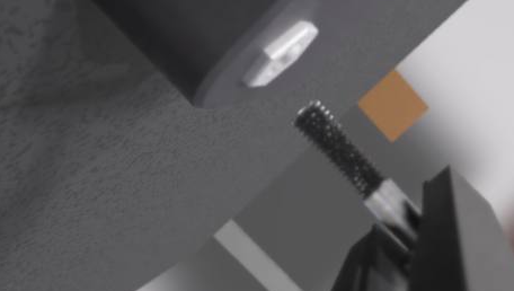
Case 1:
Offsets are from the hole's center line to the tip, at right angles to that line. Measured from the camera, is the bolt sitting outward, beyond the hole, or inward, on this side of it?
Inward

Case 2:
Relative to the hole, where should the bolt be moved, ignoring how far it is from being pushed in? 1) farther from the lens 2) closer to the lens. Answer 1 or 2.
1

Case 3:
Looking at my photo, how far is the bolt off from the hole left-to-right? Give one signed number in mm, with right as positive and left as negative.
-3.4 mm

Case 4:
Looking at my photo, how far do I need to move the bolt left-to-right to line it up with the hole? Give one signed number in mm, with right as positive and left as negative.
+3.4 mm
